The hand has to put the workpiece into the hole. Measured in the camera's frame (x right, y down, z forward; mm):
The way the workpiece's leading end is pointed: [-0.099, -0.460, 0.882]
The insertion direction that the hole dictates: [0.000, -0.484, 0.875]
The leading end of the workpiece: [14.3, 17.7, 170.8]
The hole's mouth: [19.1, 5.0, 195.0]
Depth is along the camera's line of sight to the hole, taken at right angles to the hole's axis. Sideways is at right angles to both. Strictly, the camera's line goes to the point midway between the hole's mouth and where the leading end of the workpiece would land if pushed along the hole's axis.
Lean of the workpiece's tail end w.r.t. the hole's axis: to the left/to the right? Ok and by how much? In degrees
6° right
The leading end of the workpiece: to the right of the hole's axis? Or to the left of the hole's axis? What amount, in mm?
4.6 mm left
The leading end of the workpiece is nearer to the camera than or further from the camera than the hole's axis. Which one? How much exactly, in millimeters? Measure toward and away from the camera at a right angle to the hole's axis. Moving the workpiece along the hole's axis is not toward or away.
1.4 mm nearer
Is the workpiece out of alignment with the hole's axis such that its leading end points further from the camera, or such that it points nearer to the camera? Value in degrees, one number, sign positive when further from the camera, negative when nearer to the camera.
0
